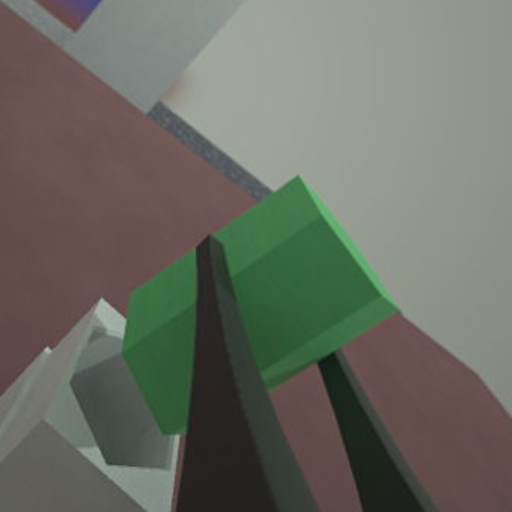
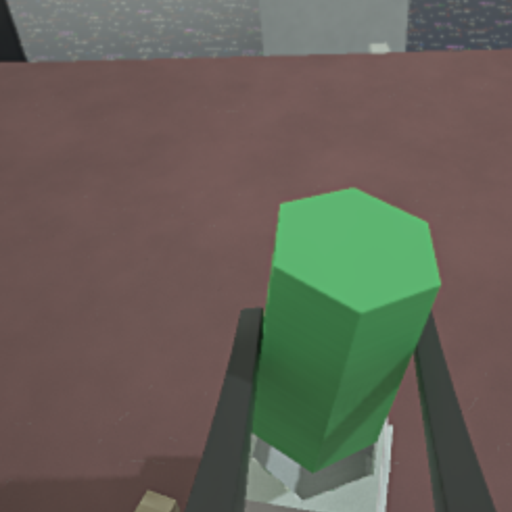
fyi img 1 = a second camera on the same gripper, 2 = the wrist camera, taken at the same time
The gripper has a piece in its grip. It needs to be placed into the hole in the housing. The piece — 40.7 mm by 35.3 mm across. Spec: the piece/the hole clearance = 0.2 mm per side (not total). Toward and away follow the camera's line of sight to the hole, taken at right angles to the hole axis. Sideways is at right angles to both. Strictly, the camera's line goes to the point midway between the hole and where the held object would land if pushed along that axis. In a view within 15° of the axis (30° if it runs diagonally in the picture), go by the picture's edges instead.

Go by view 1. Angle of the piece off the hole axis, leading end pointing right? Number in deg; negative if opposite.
-10

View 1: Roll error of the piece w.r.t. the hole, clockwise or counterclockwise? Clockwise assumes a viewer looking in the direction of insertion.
Counterclockwise

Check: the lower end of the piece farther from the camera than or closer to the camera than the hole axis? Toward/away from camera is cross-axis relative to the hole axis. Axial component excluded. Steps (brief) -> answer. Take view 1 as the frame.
View 1: leading end at (165, 359), hole at (128, 392)
View 2: leading end at (314, 403), hole at (317, 431)
Let g be the gap along the axis, d the offset away from view 1's camera, and s the offset to the right in view 1
s ≈ 1.0 mm
In view 1 it looks 12.5 mm out along the axis: 0.77 g + 0.63 d = 12.5
In view 2 it looks -0.2 mm across the axis (right is positive): 0.61 d + 0.79 s = -0.2
Solving: g = 17.6 mm, d = -1.6 mm
=> Closer

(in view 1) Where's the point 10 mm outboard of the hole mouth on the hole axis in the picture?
(149, 370)

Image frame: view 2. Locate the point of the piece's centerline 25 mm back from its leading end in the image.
(328, 349)

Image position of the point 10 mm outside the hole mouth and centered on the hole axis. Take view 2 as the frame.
(315, 412)

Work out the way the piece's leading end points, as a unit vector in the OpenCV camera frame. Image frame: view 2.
[-0.17, 0.78, 0.60]

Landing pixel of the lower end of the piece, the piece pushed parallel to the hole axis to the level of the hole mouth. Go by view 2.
(316, 437)

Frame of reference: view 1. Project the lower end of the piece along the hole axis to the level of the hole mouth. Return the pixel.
(127, 398)
